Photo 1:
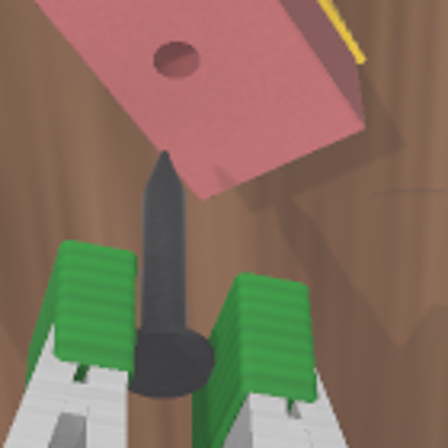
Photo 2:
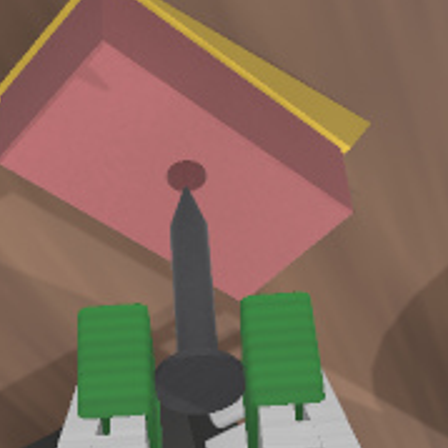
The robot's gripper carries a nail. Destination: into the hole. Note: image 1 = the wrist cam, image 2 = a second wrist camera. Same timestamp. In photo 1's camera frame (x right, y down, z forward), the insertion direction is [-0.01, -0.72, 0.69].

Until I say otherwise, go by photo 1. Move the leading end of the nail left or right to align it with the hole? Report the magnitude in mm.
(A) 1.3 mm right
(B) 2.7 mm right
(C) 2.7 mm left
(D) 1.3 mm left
A
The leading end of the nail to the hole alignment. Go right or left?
Right
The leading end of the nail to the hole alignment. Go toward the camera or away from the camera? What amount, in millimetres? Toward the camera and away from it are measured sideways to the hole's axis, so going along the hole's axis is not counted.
Toward, 5.5 mm
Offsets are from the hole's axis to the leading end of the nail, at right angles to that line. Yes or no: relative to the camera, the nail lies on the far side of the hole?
Yes
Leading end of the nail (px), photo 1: [164, 152]
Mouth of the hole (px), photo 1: [176, 60]
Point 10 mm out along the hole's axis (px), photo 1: [176, 120]
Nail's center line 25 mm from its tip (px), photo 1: [163, 327]
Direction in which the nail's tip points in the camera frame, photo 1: [-0.01, -0.72, 0.69]
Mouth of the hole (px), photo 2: [186, 176]
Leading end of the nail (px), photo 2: [186, 188]
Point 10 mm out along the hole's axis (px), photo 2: [190, 232]
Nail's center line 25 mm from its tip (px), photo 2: [197, 350]
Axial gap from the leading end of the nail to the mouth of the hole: 8.7 mm
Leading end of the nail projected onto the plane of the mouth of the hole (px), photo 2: [182, 140]
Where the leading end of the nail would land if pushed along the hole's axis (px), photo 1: [164, 99]
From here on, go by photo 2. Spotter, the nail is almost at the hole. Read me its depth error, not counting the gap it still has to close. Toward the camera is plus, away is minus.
+5.7 mm
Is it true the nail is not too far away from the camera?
Yes
